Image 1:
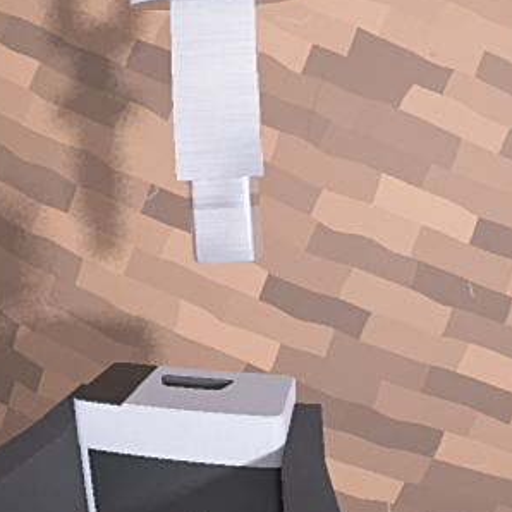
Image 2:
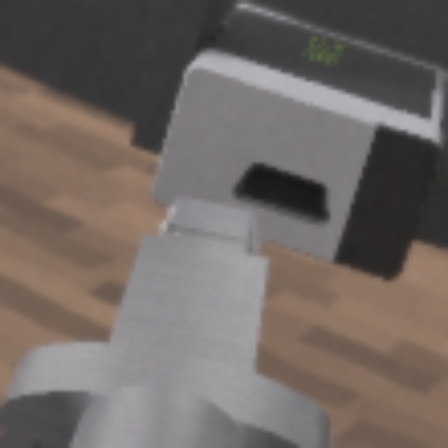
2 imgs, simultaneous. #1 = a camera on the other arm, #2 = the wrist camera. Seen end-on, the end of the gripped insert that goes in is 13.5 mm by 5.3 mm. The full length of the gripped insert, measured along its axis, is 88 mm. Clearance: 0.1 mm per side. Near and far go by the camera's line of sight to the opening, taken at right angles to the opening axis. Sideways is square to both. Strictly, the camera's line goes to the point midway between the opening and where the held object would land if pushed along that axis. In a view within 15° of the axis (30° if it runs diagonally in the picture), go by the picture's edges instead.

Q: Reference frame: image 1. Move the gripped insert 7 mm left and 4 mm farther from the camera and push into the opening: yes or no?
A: No. Tilt the gripped insert's tail end 5° right and 3° closer to the camera, pivoting on its tip. Turn it 6° clockwise, as seen from its tail end. Then make that move, and guide it straight in.
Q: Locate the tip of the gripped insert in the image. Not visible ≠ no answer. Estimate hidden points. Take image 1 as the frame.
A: (227,261)
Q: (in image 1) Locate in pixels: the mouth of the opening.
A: (194,382)
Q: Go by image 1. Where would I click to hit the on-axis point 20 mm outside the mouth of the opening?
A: (192,285)
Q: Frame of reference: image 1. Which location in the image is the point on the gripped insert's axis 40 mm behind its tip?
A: (215,48)
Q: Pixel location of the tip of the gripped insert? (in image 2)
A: (213,220)
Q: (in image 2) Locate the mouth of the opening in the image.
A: (284,192)
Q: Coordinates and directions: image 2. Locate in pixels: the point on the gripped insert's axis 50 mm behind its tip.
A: (172,402)
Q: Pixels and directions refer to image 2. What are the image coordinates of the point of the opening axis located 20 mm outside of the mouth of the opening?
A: (266,238)
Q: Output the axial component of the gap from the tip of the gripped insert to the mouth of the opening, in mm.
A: 25 mm
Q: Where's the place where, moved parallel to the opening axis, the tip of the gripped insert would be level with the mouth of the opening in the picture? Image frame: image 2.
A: (241,163)
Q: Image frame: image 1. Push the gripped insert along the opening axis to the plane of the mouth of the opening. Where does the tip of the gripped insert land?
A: (229,389)
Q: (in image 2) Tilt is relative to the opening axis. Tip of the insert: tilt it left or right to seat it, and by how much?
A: Right by 5°
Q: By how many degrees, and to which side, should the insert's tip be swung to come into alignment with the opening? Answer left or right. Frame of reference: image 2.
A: 5 degrees, right
